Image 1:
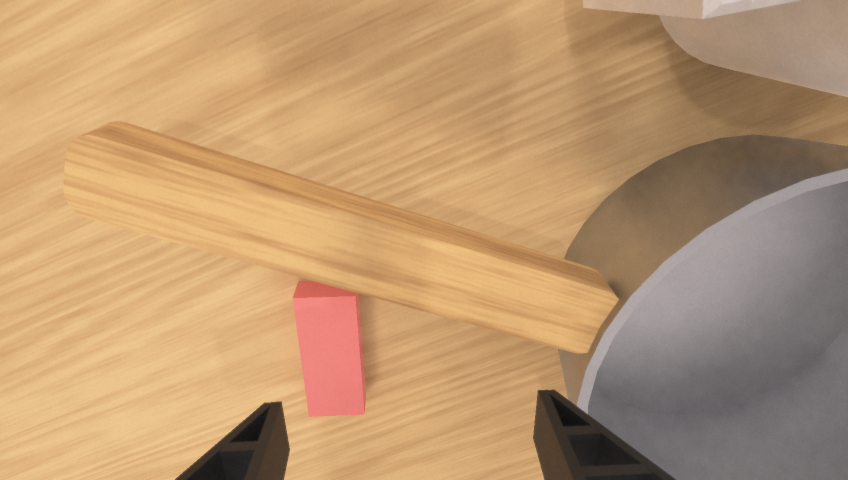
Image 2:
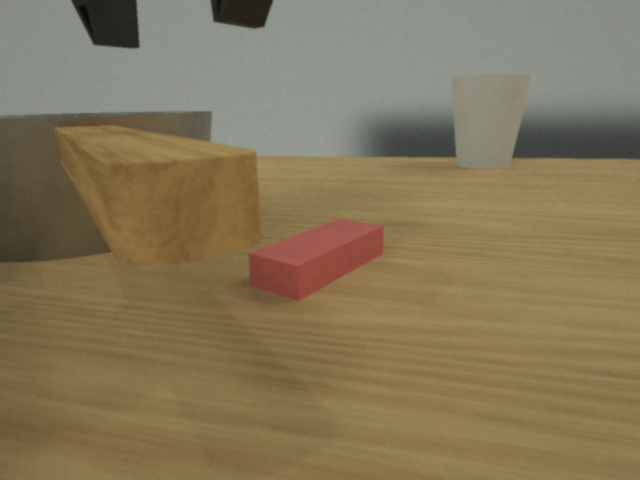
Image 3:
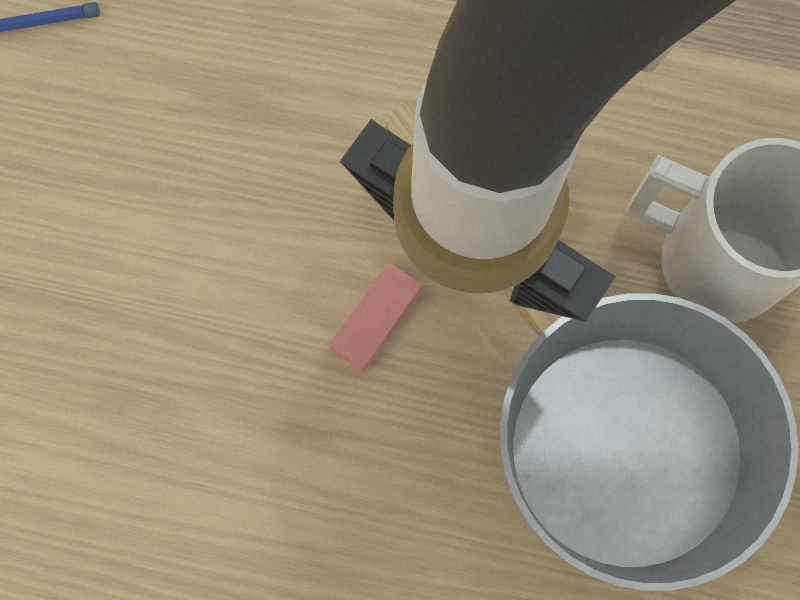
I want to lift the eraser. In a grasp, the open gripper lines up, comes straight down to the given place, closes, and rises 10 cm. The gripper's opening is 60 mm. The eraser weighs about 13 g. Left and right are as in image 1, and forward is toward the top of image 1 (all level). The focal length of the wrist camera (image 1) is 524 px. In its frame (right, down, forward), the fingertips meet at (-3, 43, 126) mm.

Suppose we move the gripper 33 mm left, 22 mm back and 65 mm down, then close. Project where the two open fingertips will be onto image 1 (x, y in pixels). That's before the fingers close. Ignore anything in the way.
(235, 342) and (399, 335)

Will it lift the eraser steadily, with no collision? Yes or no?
No

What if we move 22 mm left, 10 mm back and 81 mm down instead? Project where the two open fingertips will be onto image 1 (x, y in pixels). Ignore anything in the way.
(271, 289) and (427, 283)

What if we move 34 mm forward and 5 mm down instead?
(272, 292) and (544, 282)
